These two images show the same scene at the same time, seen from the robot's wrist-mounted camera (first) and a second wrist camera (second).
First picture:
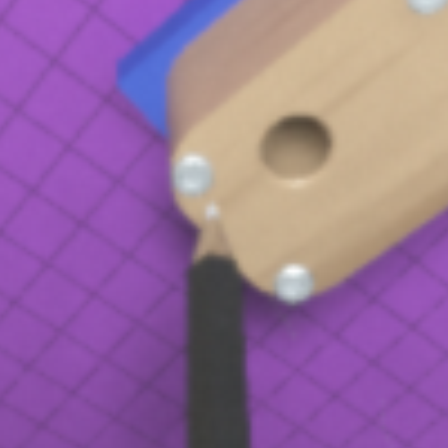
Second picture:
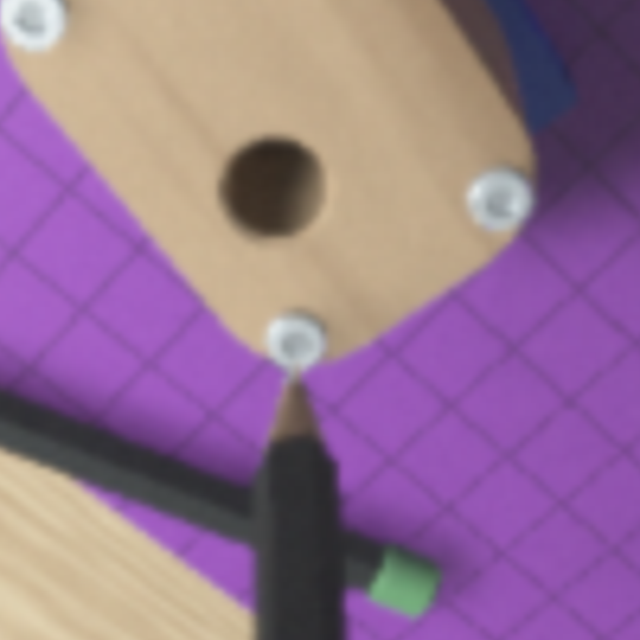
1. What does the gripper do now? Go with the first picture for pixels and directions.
Tilt the grasped pencil's tail end 2° right, pivoting on its leading end. Move the grasped pencil 13.9 mm right. Then guide it straight in.
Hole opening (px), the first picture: [296, 151]
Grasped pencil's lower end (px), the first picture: [211, 206]
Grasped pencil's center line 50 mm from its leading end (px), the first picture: [218, 423]
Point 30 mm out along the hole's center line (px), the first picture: [317, 261]
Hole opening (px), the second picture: [276, 191]
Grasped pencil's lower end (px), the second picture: [294, 366]
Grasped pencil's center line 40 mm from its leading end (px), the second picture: [300, 605]
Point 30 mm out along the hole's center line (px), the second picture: [278, 336]
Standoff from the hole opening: 11.0 mm
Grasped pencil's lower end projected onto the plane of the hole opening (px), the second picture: [292, 315]
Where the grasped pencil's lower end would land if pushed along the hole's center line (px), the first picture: [208, 168]
